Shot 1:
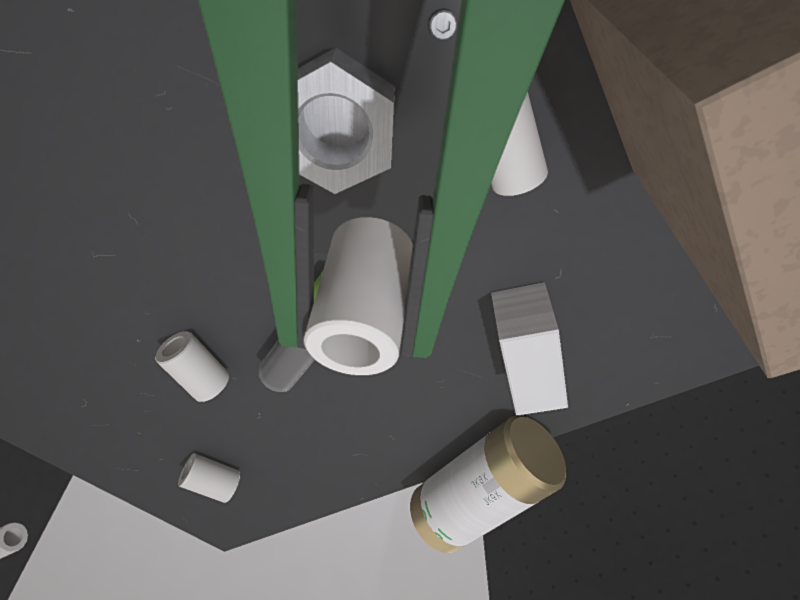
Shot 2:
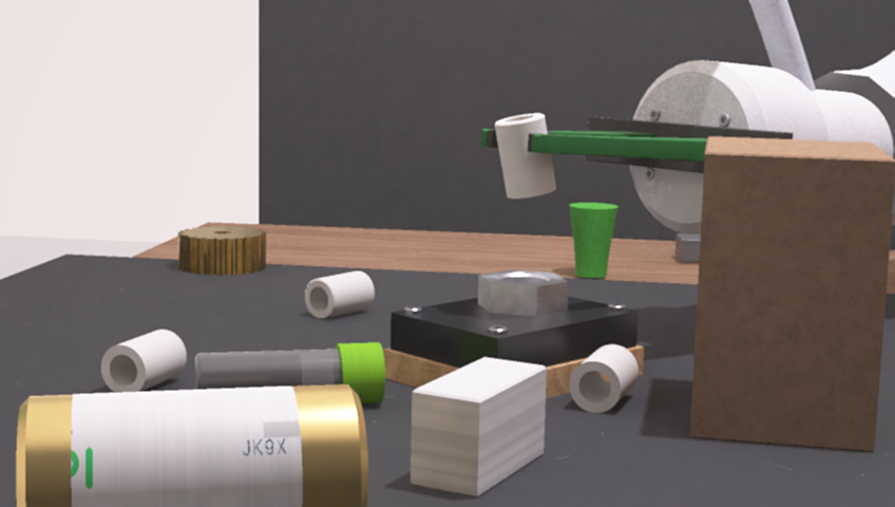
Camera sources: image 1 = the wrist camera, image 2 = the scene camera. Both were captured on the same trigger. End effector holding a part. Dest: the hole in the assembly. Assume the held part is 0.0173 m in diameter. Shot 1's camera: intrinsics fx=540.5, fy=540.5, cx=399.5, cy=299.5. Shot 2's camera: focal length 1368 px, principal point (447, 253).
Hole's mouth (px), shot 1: (333, 133)
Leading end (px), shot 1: (372, 248)
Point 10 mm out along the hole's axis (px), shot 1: (328, 151)
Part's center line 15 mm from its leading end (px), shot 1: (360, 303)
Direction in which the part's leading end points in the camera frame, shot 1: [0.12, -0.78, 0.62]
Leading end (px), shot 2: (531, 192)
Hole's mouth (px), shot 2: (523, 278)
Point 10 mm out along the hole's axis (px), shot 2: (524, 250)
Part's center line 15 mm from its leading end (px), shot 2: (524, 150)
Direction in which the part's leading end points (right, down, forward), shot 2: [0.18, 0.96, 0.22]
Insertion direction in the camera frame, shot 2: [-0.02, 0.99, 0.16]
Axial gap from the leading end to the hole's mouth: 33.1 mm
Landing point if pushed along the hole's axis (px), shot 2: (528, 285)
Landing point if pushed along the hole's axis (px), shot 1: (379, 172)

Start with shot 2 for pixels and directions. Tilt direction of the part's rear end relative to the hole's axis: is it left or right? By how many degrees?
11° left

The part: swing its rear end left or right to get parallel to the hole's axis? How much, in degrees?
11° right

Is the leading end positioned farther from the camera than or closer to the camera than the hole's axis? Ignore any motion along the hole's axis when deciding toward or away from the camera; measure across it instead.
Closer

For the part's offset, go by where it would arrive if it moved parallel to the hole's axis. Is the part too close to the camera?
Yes.

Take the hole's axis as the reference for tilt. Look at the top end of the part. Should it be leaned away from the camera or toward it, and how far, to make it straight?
Away from the camera, 4 degrees

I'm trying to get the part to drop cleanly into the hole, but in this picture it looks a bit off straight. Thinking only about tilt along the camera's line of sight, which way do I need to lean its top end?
Away from the camera

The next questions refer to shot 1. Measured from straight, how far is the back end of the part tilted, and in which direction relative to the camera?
11°, away from the camera

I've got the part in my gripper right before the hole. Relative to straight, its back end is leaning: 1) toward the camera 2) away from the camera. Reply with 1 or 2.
2

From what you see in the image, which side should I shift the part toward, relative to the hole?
The left

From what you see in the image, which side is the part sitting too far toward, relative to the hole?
The right

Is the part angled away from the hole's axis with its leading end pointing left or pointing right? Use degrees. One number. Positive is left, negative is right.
-4

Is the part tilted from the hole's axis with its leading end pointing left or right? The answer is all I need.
Right
